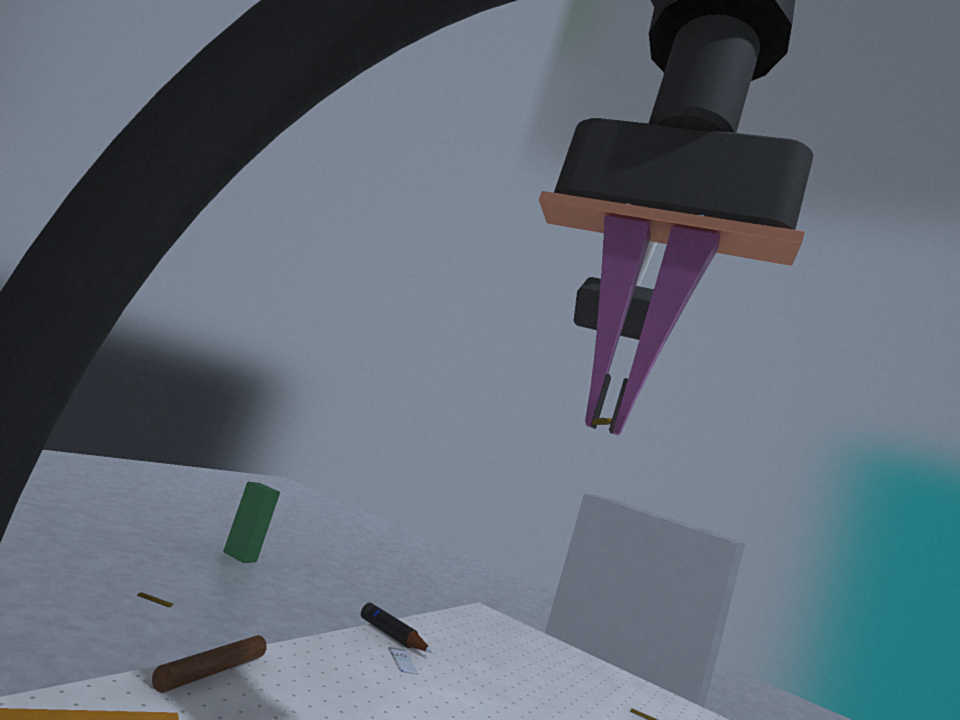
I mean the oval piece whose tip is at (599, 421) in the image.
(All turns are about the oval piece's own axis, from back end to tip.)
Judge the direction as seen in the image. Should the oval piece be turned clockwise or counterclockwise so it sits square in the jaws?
clockwise
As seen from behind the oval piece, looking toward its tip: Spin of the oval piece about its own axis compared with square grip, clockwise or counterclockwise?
clockwise
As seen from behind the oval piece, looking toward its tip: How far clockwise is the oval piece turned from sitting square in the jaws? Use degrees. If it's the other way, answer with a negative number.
+26.6
